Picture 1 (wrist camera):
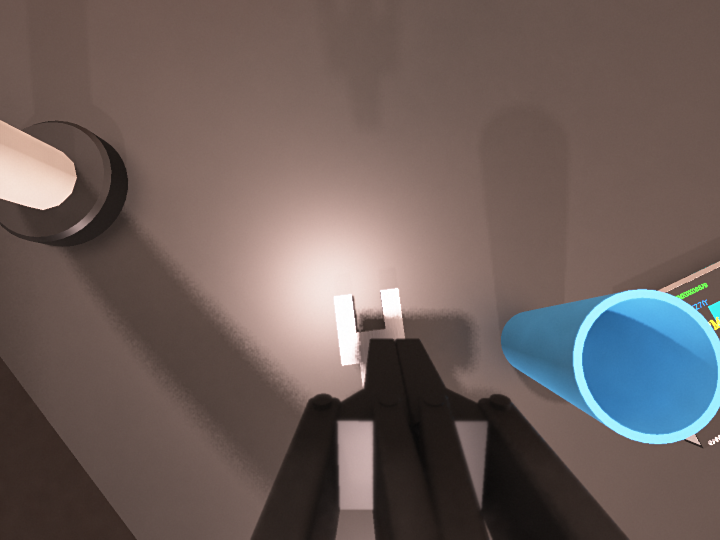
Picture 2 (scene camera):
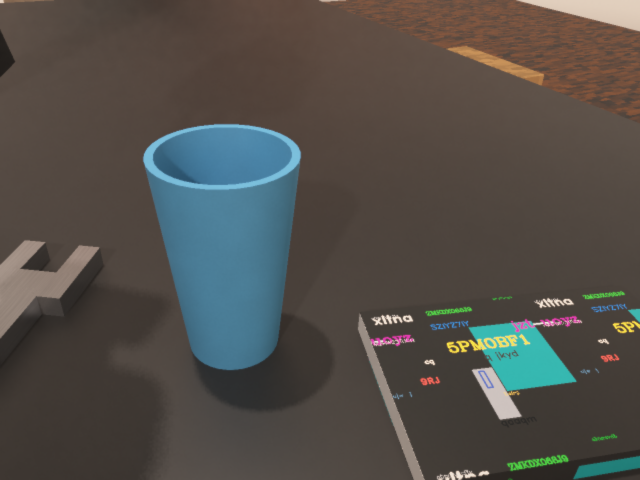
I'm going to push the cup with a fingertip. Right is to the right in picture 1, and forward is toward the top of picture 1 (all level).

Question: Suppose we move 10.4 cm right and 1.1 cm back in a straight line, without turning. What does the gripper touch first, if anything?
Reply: Nothing
